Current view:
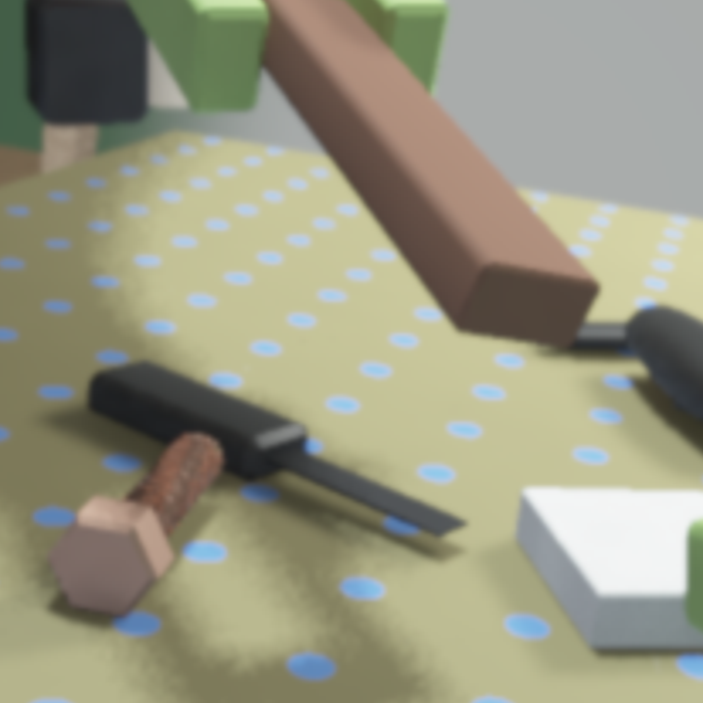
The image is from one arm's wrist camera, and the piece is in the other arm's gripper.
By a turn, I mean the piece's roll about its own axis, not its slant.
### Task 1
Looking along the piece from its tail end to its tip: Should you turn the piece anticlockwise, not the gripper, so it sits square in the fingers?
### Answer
no
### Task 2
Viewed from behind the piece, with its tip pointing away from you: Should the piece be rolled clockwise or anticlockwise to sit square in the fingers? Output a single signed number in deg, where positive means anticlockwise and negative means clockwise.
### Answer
-16
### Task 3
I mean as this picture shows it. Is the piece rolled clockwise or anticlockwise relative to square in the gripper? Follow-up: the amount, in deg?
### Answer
16° clockwise
